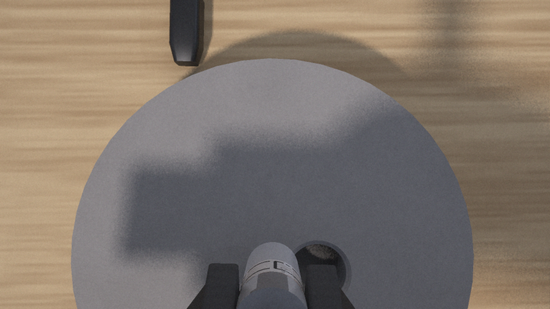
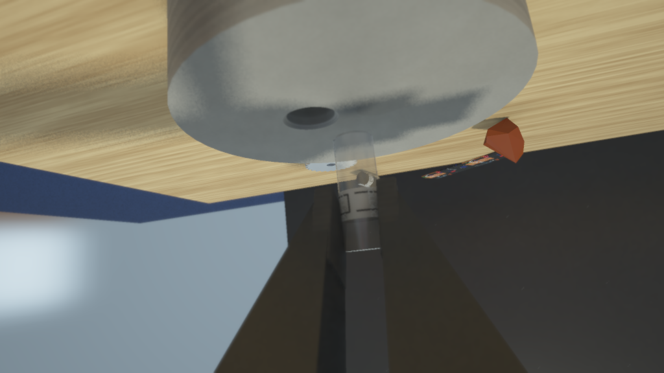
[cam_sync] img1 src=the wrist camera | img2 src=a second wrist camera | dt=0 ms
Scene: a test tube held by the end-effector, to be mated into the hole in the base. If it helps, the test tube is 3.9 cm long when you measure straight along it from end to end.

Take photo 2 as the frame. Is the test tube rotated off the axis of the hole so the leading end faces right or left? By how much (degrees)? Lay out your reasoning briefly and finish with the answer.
Leading end at (352, 137)
30 mm back along its center line: (362, 221)
If it were straight, that would be at (362, 221)
The difference has a component of 0.0 px left
At about 2.98 px/mm, that's 0.0 / 2.98 = 0.0 mm
Its rear end leans asin(0.0 / 30) = 0° that way
Answer: 0°
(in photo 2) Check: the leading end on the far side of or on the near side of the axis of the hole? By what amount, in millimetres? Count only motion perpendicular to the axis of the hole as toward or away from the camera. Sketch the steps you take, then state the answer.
Photo 2: leading end at (352, 137), hole at (311, 119)
Photo 1: leading end at (272, 266), hole at (317, 274)
Let g be the gap along the axis, d the offset away from photo 2's camera, and s the offset to the right in photo 2
s ≈ 13.8 mm
In photo 2 it looks 7.5 mm out along the axis: 0.92 g + 0.39 d - 0.02 s = 7.5
In photo 1 it looks -5.9 mm out along the axis: 0.29 g - 0.81 d - 0.51 s = -5.9
Solving: g = 7.9 mm, d = 1.4 mm
Answer: Far side, 1.4 mm
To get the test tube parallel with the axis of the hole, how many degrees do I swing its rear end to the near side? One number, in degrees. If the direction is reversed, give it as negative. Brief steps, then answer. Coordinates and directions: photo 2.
If it were straight, the test tube would be seen about 71° from end-on
It's seen about 71° from end-on
Its rear end leans 71 - 71 = 0°
Answer: 0
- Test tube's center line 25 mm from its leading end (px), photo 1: (271, 298)
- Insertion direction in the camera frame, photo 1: [0.00, 0.00, 1.00]
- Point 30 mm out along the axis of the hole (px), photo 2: (319, 202)
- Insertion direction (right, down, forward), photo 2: [-0.10, -0.97, 0.20]
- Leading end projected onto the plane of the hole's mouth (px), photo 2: (349, 116)
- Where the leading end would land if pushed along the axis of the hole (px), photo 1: (272, 259)
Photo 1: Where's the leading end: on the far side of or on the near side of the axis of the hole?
Near side
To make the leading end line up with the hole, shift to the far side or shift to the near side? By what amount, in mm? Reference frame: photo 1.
Far side, 6.7 mm
